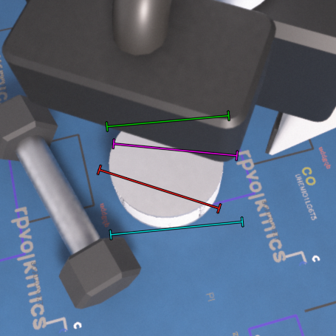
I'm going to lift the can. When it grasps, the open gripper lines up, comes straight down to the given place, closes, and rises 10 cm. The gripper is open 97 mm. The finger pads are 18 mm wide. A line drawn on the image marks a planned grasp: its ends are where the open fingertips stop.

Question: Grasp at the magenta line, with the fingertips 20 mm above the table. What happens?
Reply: It's held firmly, and lifts cleanly.
